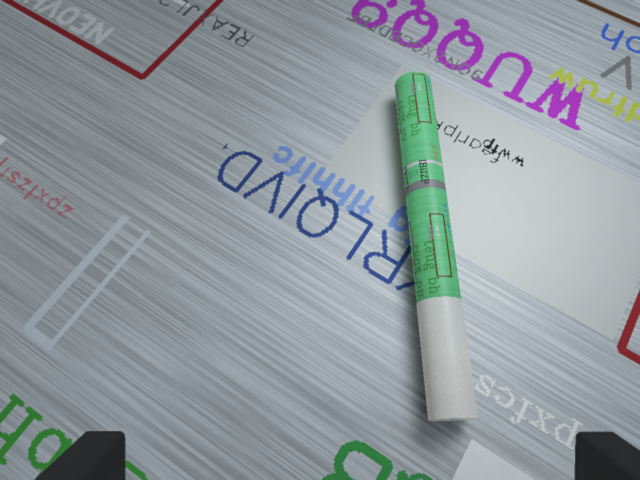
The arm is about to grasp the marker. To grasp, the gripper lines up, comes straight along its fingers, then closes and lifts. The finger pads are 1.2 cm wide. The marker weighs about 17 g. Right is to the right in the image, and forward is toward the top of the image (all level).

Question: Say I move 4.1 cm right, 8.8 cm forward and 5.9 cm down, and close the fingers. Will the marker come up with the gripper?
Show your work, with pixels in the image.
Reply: Open fingertips: (320, 210) and (558, 212)
Their height above the table: 1.2 cm
Way in: clear.
The fingers overlap it by 0.7 cm from their tips.
Width at the pads: 1.4 cm
Once gripped, the pads press on it about 15° from head-on.
Weight: about 17 g
Center of mass: (430, 228)
The pads can hold that.
Answer: Yes
